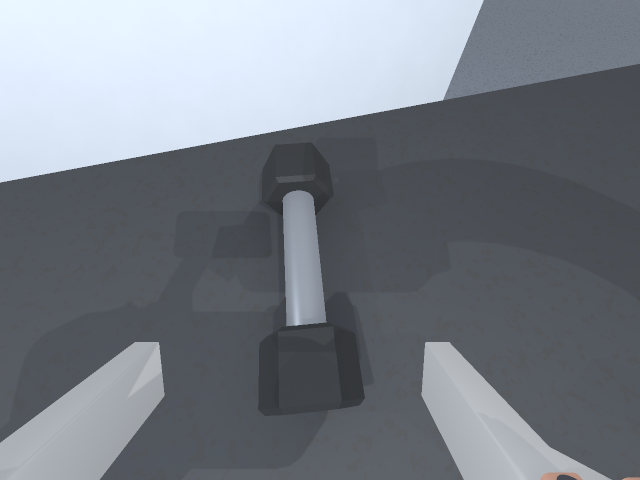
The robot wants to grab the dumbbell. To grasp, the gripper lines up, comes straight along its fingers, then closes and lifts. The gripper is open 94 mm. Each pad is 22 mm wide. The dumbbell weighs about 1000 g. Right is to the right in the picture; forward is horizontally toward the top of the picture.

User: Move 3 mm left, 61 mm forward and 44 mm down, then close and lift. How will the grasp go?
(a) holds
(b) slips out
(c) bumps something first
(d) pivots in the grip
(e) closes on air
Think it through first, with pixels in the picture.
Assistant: Open fingertips: (222, 266) and (375, 266)
Their height above the table: 40 mm
Way in: clear.
The fingers overlap it by 4 mm from their tips.
They meet a corner or a slope.
That's too steep for friction to hold.
Answer: b
